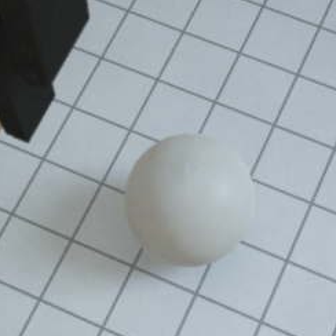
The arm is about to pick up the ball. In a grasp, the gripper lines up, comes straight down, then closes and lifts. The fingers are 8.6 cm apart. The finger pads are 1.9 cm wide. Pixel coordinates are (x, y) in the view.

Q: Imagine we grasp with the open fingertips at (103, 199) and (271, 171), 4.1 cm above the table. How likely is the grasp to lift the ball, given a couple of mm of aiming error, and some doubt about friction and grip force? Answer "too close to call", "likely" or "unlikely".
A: likely
